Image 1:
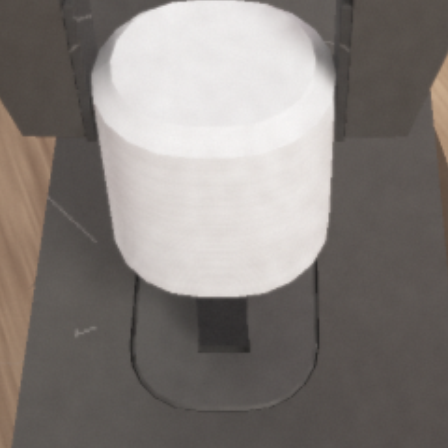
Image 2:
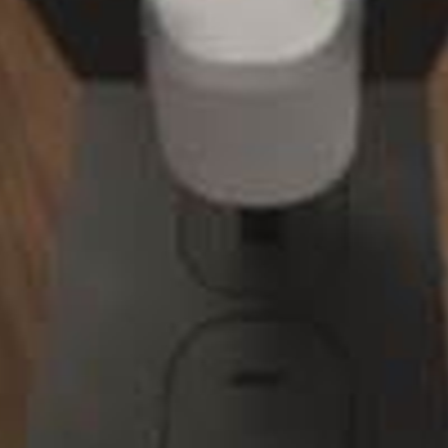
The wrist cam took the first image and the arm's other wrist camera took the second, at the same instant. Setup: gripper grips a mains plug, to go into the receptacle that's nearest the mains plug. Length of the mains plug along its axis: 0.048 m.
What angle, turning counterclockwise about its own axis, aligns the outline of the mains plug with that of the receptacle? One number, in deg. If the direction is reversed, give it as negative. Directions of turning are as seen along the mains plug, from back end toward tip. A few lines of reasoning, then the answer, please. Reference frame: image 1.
Across its tip, its midline runs from [202, 301] to [248, 301]
Matched to the receptacle, that would run from [202, 301] to [248, 301]
So it's rolled about 0°
Answer: 0

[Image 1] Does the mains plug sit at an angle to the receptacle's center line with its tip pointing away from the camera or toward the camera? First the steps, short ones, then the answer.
If it were straight, the mains plug would be seen about 30° from end-on
It's seen about 32° from end-on
Its back end leans 32 - 30 = 2° away from the camera, so its tip points toward the camera
Answer: Toward

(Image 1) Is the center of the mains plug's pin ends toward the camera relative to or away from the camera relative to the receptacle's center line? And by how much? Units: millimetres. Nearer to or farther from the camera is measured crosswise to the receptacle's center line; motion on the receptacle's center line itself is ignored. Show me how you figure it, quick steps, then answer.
Image 1: tip at [225, 301], receptacle at [225, 303]
Image 2: tip at [264, 200], receptacle at [264, 201]
Let g be the gap along the axis, d the offset away from image 1's camera, and s the offset to the right in image 1
s ≈ 0.0 mm
In image 1 it looks 0.3 mm out along the axis: 0.5 g + 0.86 d = 0.3
In image 2 it looks 0.2 mm out along the axis: 0.53 g - 0.85 d - 0.01 s = 0.2
Solving: g = 0.5 mm, d = 0.1 mm
Answer: Away, 0.1 mm

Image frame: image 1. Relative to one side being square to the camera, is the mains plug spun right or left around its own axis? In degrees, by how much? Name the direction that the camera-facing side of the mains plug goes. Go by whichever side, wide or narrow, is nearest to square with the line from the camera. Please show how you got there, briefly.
Across its tip, its midline runs from [202, 301] to [248, 301]
Square to the camera, that would run from [202, 303] to [248, 300]
So it's rolled about 4° left
Answer: Left, 4 degrees
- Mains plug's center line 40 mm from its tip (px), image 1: [215, 107]
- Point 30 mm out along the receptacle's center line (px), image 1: [217, 173]
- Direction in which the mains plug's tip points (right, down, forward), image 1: [0.00, 0.67, 0.74]
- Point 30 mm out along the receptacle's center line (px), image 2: [257, 80]
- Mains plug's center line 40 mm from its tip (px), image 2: [253, 39]
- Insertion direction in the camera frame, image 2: [0.00, 0.65, 0.76]
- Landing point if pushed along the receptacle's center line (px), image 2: [264, 202]
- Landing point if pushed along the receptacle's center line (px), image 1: [225, 303]
